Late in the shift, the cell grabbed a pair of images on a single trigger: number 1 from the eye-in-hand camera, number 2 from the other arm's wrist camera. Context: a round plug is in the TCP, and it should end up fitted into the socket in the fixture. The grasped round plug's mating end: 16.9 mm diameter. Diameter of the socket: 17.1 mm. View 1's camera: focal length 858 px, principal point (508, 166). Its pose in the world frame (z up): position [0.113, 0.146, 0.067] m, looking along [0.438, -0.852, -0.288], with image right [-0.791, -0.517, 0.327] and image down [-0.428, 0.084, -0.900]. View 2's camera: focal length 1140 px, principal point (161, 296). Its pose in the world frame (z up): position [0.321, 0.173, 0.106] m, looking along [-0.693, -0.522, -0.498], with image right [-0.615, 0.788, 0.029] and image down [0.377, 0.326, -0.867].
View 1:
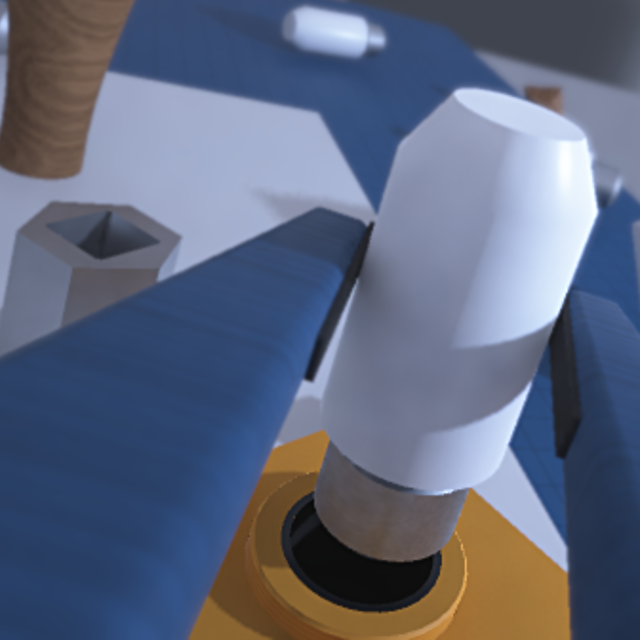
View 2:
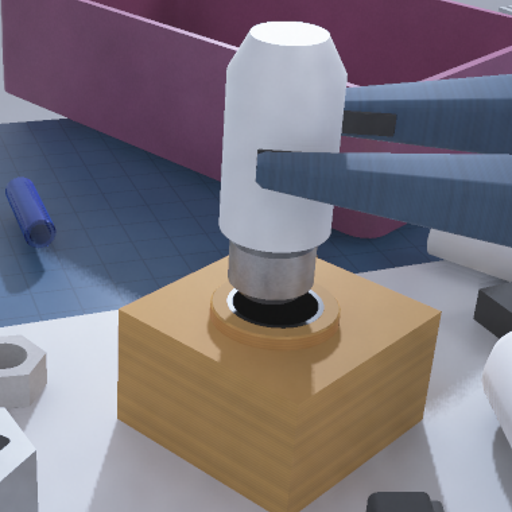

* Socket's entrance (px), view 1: (363, 543)
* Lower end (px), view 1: (379, 522)
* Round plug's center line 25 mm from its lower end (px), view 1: (442, 340)
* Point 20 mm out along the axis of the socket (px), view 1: (413, 402)
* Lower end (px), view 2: (269, 289)
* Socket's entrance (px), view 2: (275, 303)
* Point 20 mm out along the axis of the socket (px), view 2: (283, 211)
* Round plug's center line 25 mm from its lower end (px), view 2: (278, 173)
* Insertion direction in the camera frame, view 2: [-0.03, 0.87, 0.50]
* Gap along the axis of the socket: 2.5 mm
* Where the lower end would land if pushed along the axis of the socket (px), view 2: (268, 300)
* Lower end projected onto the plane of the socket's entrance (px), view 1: (373, 538)
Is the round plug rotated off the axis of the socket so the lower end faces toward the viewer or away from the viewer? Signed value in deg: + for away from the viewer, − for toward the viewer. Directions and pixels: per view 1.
0
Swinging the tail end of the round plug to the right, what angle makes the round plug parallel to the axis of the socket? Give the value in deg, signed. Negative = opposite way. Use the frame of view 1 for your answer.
1
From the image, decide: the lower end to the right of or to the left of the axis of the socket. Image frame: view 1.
Right
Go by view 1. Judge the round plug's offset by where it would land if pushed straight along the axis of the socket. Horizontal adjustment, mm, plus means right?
-1.0 mm
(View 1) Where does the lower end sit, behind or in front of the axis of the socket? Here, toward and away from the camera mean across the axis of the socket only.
Behind
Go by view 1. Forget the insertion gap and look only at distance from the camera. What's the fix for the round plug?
Move it toward the camera.
